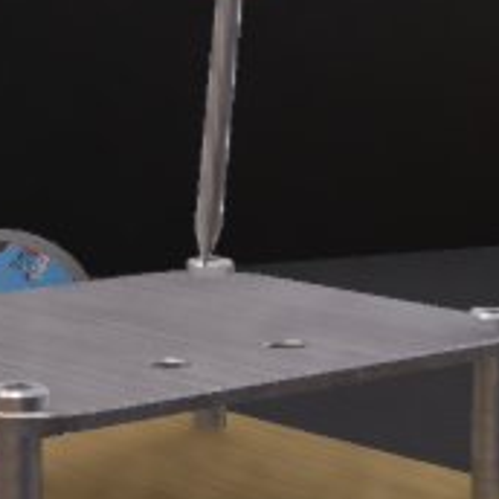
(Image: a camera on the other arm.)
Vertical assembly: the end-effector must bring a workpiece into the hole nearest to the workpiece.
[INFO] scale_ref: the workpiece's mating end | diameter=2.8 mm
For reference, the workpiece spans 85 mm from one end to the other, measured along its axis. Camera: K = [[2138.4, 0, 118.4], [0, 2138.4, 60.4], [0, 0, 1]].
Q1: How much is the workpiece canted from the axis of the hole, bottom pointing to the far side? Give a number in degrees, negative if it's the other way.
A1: -3
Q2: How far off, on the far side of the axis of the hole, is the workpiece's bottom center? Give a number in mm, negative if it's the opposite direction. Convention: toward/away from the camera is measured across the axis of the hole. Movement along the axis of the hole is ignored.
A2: -1.5
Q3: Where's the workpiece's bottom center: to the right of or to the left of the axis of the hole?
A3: right
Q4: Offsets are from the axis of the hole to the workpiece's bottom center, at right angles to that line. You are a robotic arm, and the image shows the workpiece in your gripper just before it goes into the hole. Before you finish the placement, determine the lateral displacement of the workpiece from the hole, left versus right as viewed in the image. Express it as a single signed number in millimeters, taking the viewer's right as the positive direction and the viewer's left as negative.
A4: +3.8 mm
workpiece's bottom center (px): (204, 266)
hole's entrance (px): (168, 363)
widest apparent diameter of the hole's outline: 41 px
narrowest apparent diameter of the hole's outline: 8 px
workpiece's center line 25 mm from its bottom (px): (225, 34)
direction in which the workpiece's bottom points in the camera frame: [-0.09, 1.00, 0.00]
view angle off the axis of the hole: 79 degrees
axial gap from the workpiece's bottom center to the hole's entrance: 10.8 mm
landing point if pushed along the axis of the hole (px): (203, 366)
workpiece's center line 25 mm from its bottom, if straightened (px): (206, 33)
